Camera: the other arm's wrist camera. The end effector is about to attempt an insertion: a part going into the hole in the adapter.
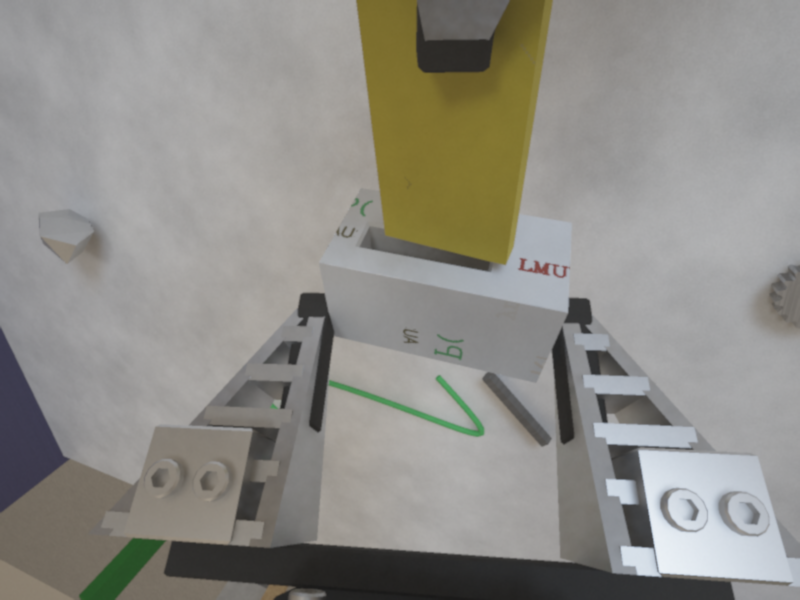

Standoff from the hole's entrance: 1.9 mm
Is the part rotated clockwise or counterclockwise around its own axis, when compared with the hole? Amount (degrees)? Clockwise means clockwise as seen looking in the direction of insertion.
Clockwise, 9°
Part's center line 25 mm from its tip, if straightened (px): [460, 115]
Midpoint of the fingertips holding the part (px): [446, 37]
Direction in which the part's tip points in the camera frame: [0.07, 0.67, 0.74]
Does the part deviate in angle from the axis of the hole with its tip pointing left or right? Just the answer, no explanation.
Right
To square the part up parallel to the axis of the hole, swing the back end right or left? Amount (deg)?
Right, 4°
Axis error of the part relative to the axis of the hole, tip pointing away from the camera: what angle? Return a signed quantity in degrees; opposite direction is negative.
-1
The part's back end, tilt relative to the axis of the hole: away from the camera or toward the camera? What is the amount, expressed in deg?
Away, 1°
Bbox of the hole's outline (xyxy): [358, 223, 493, 269]
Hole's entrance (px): [426, 245]
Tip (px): [447, 241]
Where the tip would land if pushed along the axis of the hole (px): [446, 249]
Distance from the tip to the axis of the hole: 4.1 mm
